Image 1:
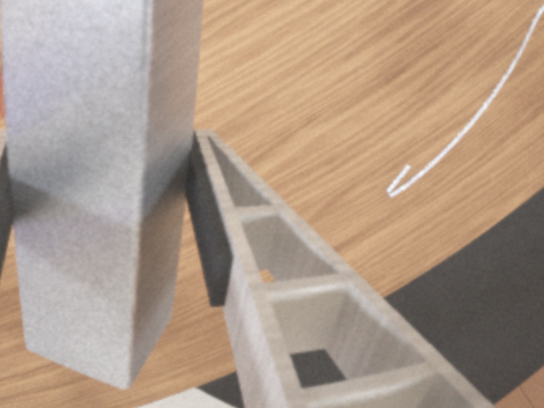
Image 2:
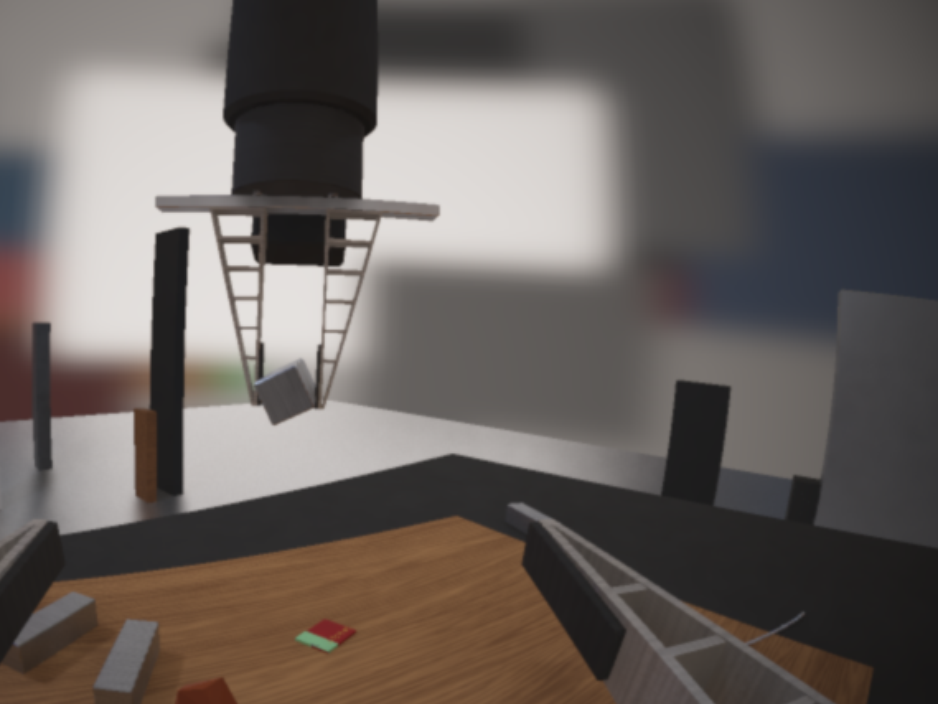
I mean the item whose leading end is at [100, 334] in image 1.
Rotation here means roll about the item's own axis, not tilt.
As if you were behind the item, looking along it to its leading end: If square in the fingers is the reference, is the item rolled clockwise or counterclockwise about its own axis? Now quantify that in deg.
Clockwise, 27.0°

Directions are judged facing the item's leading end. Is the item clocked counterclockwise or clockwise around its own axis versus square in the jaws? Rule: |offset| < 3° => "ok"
Counterclockwise

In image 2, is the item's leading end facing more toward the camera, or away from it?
Toward
